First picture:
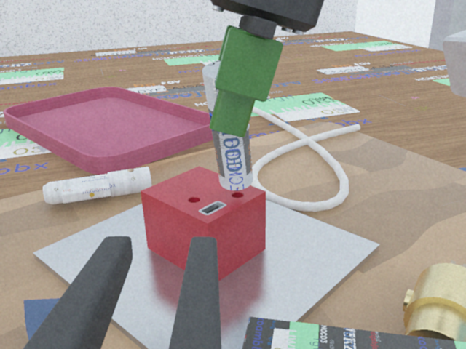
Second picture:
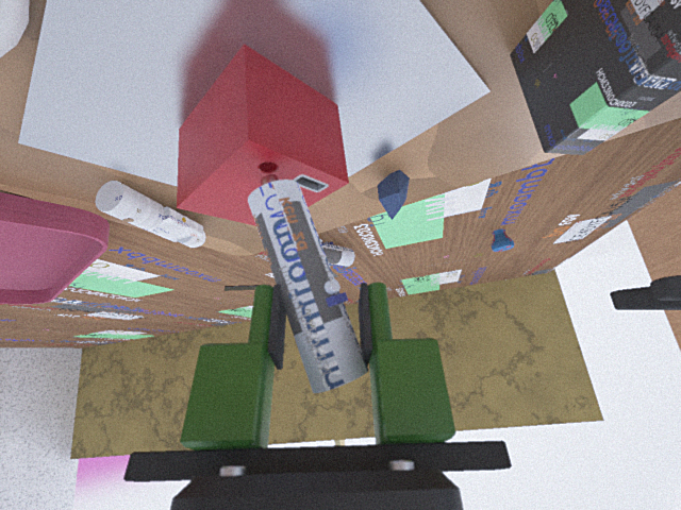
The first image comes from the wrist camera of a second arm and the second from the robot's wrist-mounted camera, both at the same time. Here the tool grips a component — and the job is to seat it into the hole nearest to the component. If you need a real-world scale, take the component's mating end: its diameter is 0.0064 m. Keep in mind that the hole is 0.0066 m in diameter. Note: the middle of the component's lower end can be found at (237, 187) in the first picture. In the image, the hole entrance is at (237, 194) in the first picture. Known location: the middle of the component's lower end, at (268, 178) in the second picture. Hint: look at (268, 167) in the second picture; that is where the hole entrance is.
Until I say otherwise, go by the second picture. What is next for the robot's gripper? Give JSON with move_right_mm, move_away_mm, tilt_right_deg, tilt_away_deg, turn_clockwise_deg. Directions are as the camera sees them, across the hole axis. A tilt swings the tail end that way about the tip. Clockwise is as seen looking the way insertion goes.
{"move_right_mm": 0.1, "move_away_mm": 0.0, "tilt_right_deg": -15, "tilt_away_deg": -3, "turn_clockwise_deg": 0}
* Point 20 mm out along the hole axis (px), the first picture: (236, 161)
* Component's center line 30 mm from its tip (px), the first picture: (231, 142)
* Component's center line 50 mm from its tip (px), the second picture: (317, 316)
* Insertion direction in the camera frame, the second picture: [-0.12, -0.95, 0.30]
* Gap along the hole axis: 4.4 mm
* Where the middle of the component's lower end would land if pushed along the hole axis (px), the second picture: (268, 167)
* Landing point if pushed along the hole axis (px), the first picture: (237, 194)
